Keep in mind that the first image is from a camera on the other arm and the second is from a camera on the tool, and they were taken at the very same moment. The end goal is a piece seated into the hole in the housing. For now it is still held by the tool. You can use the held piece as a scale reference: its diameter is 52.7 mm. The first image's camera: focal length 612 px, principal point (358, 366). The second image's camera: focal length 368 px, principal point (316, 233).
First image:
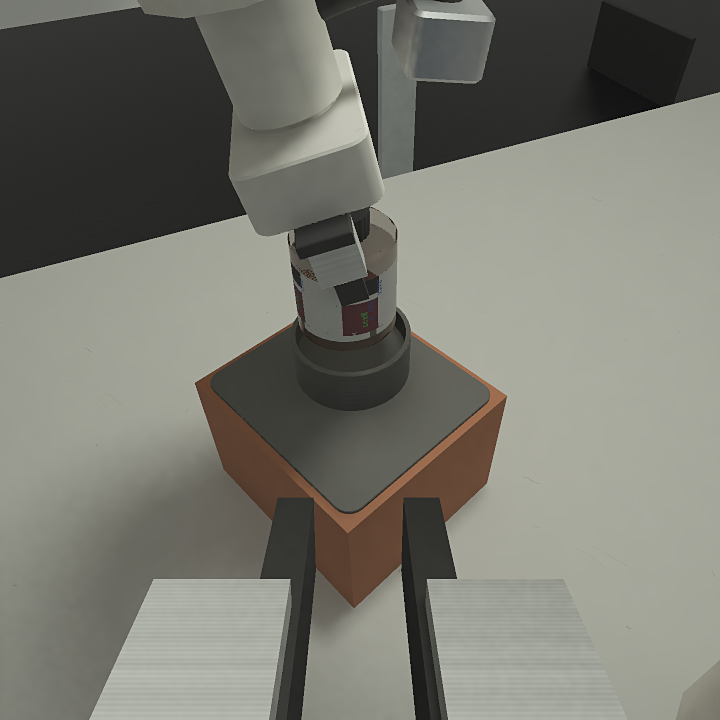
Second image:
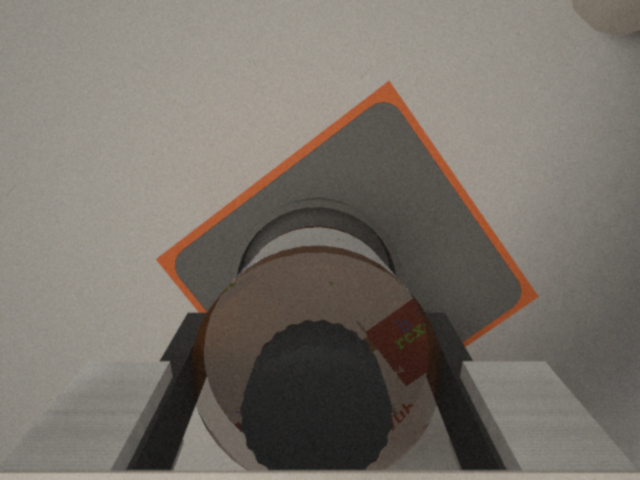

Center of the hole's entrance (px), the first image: (350, 331)
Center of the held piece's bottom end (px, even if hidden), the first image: (347, 318)
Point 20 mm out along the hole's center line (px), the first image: (349, 304)
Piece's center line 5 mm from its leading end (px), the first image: (347, 311)
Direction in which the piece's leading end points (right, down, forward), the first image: [0.03, 0.68, 0.73]
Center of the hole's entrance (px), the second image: (316, 287)
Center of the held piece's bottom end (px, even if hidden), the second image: (316, 298)
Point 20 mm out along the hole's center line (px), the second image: (316, 303)
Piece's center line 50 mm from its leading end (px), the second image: (316, 365)
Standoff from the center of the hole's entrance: 9.5 mm
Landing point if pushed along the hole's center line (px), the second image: (316, 290)
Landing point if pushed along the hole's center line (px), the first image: (348, 331)

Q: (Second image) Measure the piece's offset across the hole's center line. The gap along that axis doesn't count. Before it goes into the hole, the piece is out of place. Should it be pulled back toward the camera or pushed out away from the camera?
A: Pulled back

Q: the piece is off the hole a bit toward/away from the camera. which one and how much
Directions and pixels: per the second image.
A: away, 1.4 mm
